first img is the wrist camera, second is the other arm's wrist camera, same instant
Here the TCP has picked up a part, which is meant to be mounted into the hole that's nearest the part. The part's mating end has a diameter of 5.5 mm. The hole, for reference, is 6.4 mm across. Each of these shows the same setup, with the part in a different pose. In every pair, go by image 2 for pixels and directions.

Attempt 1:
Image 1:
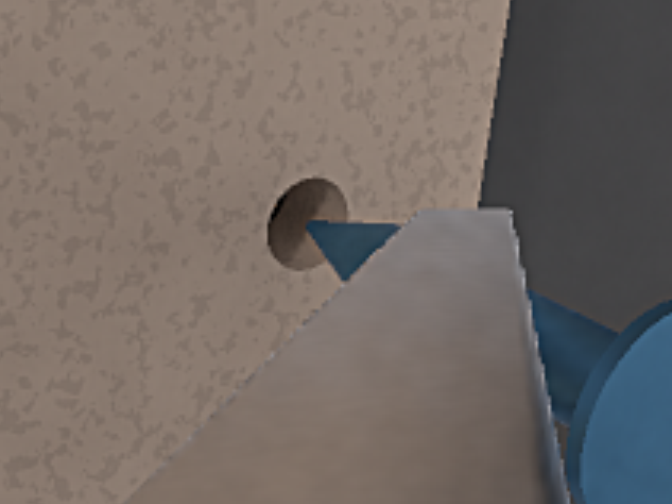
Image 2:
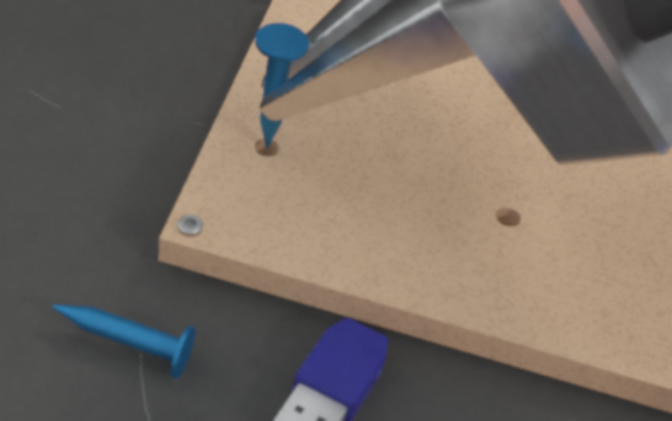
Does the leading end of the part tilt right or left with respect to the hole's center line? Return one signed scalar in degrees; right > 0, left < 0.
0.0
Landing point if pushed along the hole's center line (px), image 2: (266, 147)

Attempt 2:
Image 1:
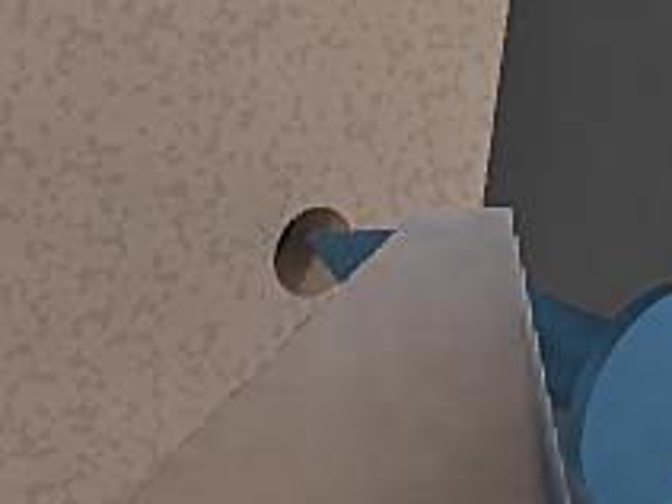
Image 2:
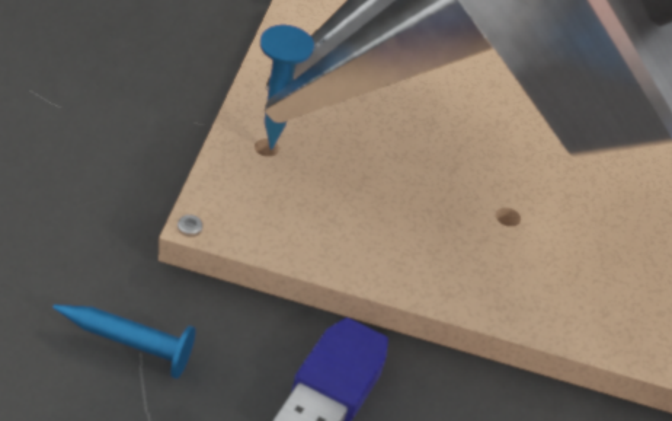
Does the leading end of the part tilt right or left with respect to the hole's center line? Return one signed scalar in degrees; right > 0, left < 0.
-0.1
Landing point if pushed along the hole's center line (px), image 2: (270, 153)

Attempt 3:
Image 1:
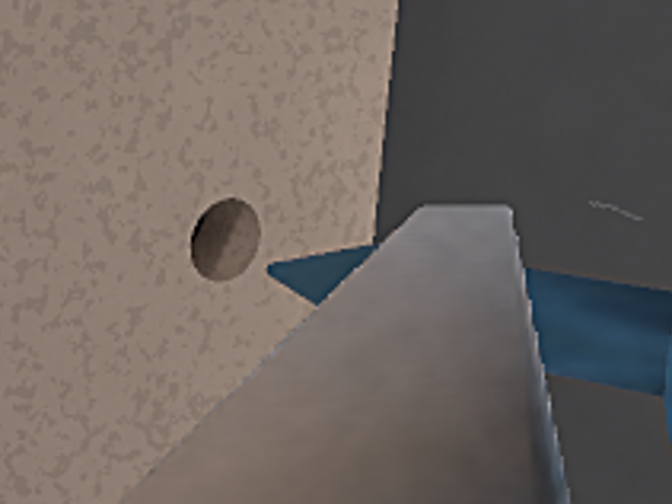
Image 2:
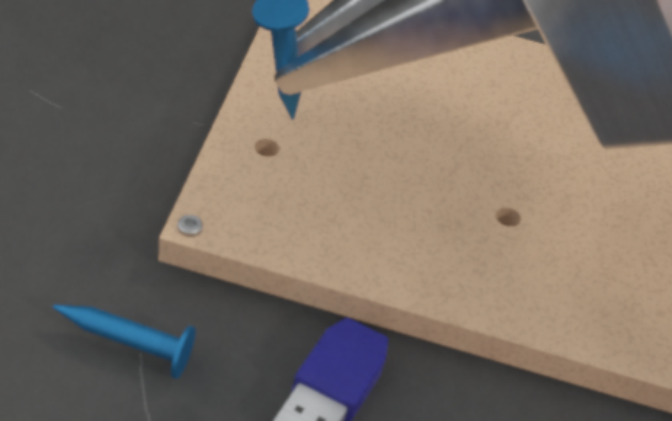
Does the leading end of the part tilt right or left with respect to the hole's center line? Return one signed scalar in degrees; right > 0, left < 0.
+11.5
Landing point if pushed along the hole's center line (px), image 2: (286, 159)
